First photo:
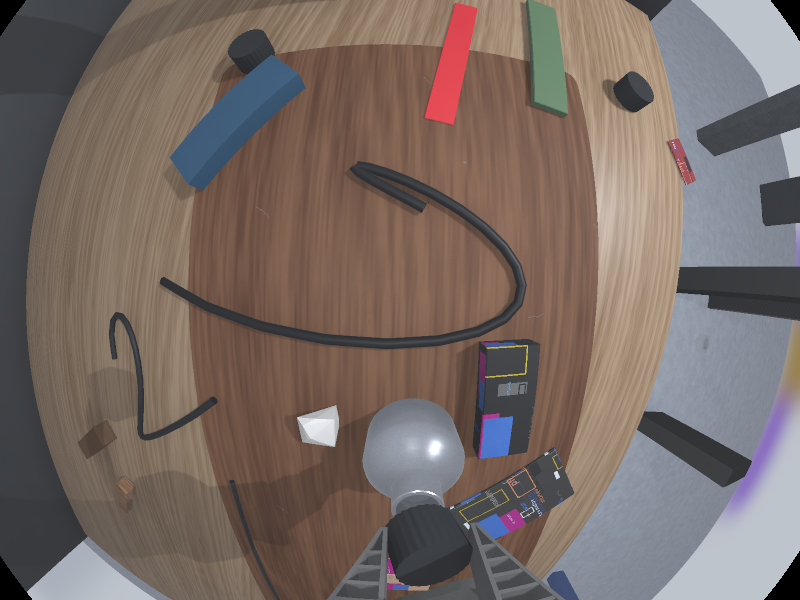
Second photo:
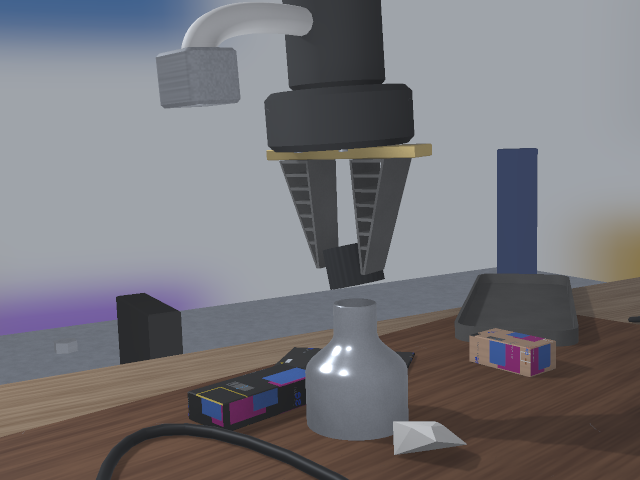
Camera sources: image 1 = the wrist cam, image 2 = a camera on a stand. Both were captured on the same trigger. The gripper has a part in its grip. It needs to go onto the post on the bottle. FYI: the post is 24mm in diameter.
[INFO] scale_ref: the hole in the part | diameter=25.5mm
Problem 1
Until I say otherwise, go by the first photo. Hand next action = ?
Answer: Tilt the part's tail end 13 deg to the left, pivoting on its leading end. Move the part 2.5 mm toward the viewer. Then push it straight on.

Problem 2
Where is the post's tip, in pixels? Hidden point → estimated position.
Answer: [417, 509]

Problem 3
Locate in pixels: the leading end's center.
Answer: [418, 528]

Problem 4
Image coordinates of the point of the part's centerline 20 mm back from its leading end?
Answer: [434, 562]

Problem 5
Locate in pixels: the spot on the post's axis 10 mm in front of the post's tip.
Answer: [419, 525]

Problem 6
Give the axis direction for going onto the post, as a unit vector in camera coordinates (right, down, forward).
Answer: [0.00, -0.06, 1.00]

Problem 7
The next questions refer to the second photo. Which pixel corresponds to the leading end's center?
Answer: [357, 284]

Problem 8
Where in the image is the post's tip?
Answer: [354, 302]

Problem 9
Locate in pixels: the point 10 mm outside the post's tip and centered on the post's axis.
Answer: [354, 284]

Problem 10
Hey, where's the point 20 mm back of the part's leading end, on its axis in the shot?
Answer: [350, 248]

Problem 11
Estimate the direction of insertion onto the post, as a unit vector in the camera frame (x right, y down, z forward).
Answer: [0.03, 0.99, 0.12]

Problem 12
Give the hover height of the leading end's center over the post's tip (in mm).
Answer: 9.8 mm

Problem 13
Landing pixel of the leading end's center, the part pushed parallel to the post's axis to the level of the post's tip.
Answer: [358, 301]

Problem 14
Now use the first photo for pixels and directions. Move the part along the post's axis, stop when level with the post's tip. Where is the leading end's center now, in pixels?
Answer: [417, 513]
